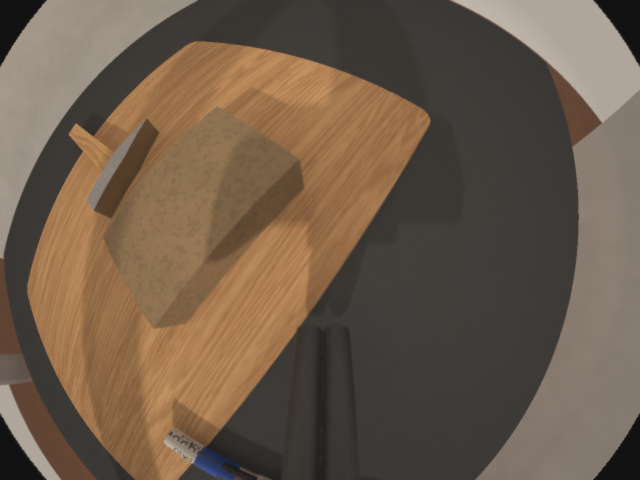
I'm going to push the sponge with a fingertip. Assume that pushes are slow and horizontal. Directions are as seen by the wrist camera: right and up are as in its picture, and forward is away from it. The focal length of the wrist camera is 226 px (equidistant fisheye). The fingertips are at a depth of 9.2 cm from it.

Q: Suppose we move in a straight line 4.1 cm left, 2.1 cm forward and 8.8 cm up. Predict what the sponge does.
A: It slides, and turns counterclockwise by about 35° (seen from above).

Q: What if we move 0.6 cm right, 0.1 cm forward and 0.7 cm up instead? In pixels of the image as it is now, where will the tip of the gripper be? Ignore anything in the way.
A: (336, 323)

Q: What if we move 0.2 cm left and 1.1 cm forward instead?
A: (318, 329)

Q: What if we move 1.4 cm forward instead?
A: (322, 326)

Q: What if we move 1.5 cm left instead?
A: (288, 337)

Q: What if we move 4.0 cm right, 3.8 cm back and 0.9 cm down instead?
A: (446, 397)
